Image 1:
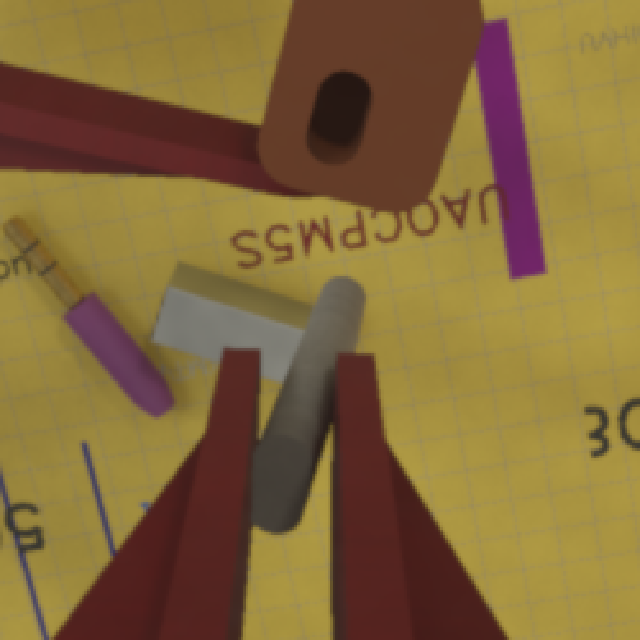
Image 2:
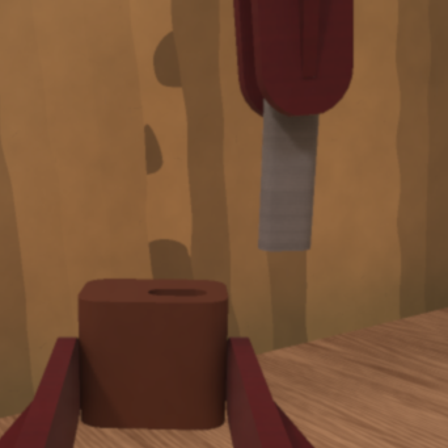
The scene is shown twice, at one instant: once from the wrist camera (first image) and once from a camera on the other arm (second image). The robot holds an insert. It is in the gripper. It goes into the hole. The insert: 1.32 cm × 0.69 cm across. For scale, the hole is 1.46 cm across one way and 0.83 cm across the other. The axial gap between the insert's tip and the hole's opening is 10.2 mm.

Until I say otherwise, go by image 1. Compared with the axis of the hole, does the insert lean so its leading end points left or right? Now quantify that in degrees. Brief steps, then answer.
Leading end at (339, 317)
50 mm back along its center line: (286, 465)
If it were straight, that would be at (323, 477)
The difference has a component of 38.3 px left
At about 8.37 px/mm, that's 38.3 / 8.37 = 4.6 mm
Its rear end leans asin(4.6 / 50) = 5° that way, so its leading end points right
So: Right, 5°

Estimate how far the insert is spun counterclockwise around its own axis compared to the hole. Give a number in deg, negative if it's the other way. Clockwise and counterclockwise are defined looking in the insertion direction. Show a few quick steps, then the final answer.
Across its leading end, its midline runs from (316, 312) to (362, 321)
Matched to the hole, that would run from (317, 310) to (361, 323)
So it's rolled about 6° counterclockwise
So: 6

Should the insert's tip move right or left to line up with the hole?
Left

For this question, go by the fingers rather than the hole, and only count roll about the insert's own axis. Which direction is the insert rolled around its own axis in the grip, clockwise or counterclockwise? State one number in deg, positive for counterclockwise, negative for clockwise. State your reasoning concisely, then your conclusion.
Across its leading end, its midline runs from (316, 312) to (362, 321)
Square in the fingers, that would run from (316, 315) to (362, 319)
So it's rolled about 6° clockwise
So: -6

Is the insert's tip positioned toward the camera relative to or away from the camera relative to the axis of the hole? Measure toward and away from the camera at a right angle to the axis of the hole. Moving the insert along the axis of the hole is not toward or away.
Away

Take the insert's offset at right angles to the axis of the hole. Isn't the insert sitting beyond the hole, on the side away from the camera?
Yes
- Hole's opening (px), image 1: (338, 118)
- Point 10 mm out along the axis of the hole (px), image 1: (336, 137)
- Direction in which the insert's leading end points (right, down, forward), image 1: [0.15, -0.38, 0.91]
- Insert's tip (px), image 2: (284, 247)
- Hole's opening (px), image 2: (177, 292)
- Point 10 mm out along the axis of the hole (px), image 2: (178, 252)
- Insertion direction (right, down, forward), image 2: [0.00, 0.96, 0.26]
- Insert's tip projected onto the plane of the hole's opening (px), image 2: (282, 287)
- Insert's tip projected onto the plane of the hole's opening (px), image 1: (342, 292)

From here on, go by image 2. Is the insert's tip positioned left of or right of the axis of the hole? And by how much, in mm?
Right, 26.1 mm

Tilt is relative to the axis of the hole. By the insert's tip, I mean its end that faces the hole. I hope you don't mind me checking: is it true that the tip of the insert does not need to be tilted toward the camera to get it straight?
No

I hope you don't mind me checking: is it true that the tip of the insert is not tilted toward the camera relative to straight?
Yes
